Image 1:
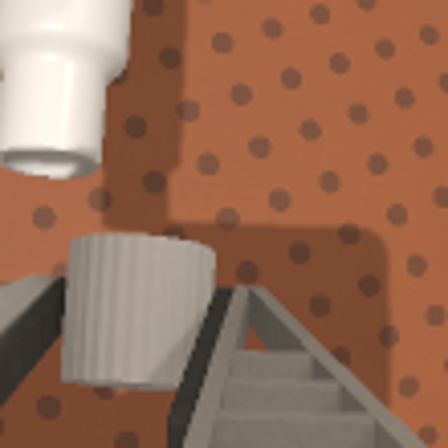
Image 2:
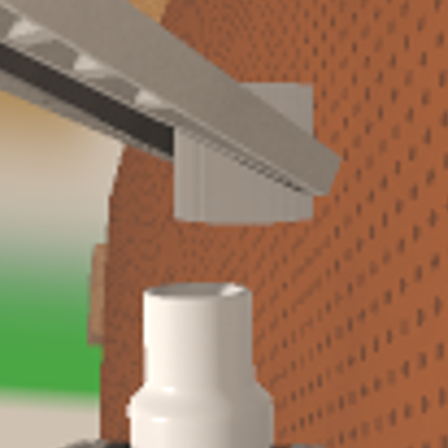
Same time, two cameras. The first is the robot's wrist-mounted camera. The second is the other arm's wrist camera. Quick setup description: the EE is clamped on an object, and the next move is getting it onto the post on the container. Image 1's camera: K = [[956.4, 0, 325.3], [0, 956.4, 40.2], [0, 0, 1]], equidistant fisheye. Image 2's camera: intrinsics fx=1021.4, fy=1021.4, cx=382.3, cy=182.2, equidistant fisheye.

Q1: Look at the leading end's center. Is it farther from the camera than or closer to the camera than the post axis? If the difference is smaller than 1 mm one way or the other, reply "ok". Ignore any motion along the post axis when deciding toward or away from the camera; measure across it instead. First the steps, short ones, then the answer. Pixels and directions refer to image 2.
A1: Image 2: leading end at (242, 216), post at (197, 290)
Image 1: leading end at (142, 249), post at (46, 163)
Let g be the gap along the axis, d the offset away from image 2's camera, and s the offset to the right in image 2
s ≈ 5.6 mm
In image 2 it looks 9.0 mm out along the axis: 0.99 g + 0.15 d = 9.0
In image 1 it looks 12.2 mm across the axis (right is positive): 0.98 d - 0.19 s = 12.2
Solving: g = 7.0 mm, d = 13.5 mm
=> Farther
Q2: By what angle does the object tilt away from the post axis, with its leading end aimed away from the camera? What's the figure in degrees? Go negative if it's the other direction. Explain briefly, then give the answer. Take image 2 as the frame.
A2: If it were straight, the object would be seen about 85° from end-on
It's seen about 84° from end-on
Its rear end leans 85 - 84 = 1° closer to the camera, so its leading end points farther from the camera
=> 1
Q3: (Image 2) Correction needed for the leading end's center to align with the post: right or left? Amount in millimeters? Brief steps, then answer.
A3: Leading end at (242, 216), post at (197, 290)
Gap along the axis ≈ 7.1 mm
Pushed straight on, it lands at (243, 272)
Its miss has a component of 46.9 px right
Scale that way ≈ 8.4 px/mm
Offset = 46.9 / 8.4 = 5.6 mm
=> 5.6 mm left
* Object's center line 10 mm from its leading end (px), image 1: (137, 332)
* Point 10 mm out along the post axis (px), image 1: (39, 251)
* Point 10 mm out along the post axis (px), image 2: (195, 200)
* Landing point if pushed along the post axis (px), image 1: (145, 192)
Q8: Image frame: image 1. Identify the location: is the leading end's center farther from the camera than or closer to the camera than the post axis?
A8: Farther
